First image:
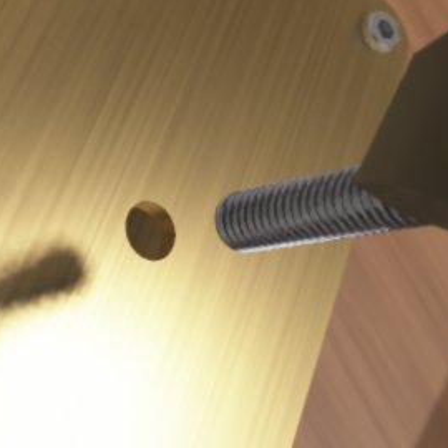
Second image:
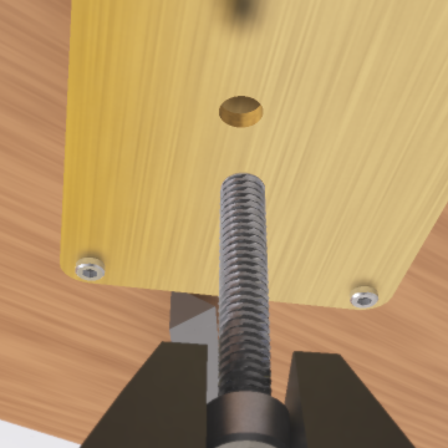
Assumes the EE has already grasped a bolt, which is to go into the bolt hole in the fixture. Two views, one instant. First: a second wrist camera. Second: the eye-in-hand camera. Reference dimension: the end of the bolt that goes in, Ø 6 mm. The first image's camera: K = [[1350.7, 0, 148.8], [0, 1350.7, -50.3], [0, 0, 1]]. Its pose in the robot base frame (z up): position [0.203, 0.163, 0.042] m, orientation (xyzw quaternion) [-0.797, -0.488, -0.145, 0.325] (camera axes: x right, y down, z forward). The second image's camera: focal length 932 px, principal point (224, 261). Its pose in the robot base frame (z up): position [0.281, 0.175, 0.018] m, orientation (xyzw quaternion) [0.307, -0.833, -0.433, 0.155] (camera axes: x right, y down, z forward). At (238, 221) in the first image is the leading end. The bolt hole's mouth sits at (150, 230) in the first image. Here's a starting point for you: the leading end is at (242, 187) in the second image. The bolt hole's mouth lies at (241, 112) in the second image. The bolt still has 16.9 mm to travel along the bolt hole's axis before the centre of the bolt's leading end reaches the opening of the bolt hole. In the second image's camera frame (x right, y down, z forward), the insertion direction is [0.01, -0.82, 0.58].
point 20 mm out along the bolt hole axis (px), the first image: (264, 184)
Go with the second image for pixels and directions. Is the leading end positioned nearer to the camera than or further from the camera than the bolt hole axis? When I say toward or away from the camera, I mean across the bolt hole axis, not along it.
nearer
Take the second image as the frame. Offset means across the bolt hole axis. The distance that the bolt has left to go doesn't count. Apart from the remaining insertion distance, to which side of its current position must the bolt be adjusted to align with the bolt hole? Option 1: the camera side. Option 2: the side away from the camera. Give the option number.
2
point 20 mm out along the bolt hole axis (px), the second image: (241, 221)
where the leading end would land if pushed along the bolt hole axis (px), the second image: (242, 96)
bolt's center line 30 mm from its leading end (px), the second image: (244, 373)
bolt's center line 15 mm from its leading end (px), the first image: (335, 204)
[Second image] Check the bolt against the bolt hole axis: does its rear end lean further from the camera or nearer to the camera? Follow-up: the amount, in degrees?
nearer, 7.9°
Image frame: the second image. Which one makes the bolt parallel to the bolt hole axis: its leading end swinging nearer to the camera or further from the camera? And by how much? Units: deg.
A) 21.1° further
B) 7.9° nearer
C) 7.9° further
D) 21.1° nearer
B
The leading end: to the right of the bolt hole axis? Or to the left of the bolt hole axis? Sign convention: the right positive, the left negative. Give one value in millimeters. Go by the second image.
0
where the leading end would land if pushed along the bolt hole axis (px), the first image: (143, 257)
